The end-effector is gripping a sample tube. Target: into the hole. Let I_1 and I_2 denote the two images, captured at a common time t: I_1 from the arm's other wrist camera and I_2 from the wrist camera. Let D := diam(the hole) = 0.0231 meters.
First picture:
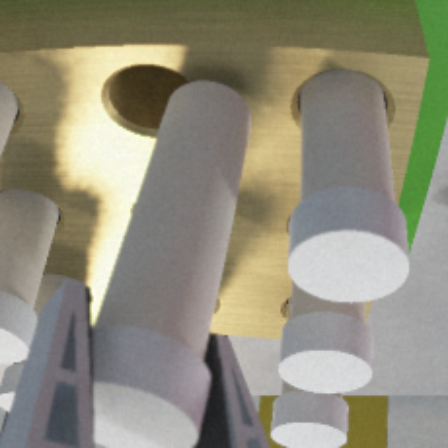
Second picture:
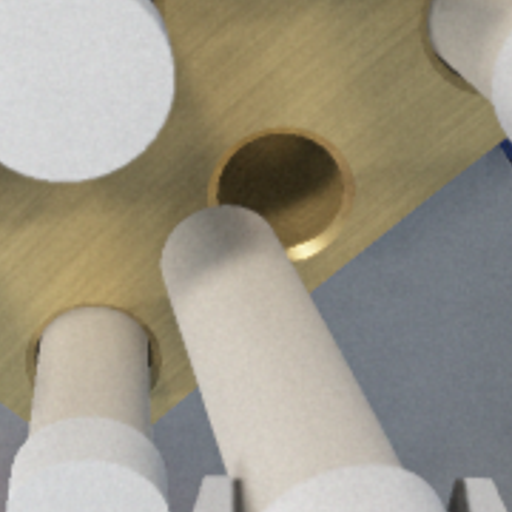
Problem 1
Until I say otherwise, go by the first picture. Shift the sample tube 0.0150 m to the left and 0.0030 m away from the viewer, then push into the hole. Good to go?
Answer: No. Swing the sample tube's back end 5° to the right and 5° away from the viewer, pivoting on its tip. Then make that move, and slide it straight in.
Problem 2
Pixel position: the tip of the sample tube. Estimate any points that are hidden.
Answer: (209, 113)
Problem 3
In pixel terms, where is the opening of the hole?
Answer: (151, 102)
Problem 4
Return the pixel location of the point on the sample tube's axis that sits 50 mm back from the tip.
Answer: (171, 259)
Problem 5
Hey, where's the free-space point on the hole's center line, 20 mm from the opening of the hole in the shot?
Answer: (140, 157)
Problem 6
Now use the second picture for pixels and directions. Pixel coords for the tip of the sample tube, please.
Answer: (219, 256)
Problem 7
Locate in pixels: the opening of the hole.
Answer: (281, 196)
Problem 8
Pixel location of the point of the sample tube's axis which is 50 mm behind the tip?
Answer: (290, 418)
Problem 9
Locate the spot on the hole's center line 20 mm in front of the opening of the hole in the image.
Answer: (298, 241)
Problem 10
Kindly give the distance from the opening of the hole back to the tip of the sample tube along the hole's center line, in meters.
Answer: 0.0036 m
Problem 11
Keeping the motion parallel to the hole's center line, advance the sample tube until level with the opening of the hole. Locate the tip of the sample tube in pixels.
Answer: (217, 248)
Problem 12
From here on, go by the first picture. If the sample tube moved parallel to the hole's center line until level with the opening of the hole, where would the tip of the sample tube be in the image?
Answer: (210, 104)
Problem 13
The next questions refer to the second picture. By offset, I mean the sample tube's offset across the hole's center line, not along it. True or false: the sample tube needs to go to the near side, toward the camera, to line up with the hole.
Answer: True
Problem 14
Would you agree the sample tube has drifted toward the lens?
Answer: No
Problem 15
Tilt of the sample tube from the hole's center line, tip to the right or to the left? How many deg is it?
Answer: Left, 6°
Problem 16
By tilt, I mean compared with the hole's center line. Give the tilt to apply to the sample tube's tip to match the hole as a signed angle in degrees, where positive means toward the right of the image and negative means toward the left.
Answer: +6°
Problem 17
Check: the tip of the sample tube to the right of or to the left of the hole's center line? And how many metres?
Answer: Left, 0.0137 m
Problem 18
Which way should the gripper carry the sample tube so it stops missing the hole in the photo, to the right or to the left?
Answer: It should carry it to the right.
